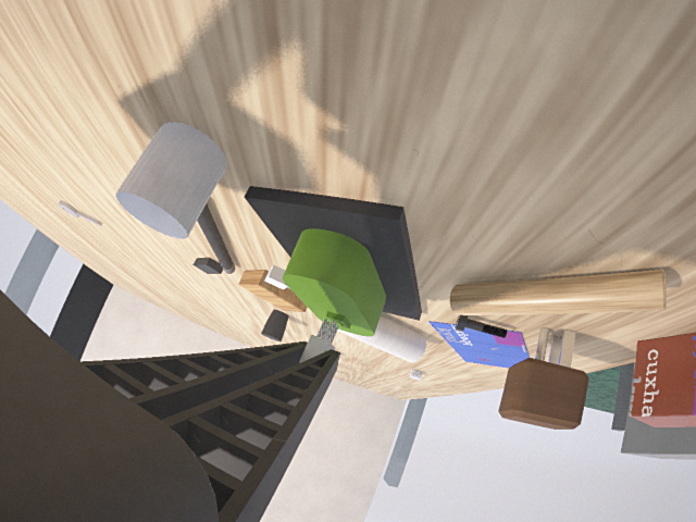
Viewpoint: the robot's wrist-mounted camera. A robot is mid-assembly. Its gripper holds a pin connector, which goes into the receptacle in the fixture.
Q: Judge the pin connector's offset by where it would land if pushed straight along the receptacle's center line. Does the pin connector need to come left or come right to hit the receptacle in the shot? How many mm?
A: Right, 2.6 mm
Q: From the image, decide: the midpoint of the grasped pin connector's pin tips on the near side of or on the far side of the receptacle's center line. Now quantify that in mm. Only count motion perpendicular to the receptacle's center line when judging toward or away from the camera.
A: Unclear from this view: somewhere between 11.0 mm to the near side and 1.0 mm to the near side. I'd look again from closer, or from another side.
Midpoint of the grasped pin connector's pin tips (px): (331, 322)
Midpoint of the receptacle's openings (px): (337, 323)
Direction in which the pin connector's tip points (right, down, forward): [0.37, -0.85, 0.37]
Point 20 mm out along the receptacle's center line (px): (322, 365)
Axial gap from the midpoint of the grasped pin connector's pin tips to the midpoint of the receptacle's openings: 2.0 mm
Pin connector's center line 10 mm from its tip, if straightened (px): (323, 344)
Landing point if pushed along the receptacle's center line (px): (333, 318)
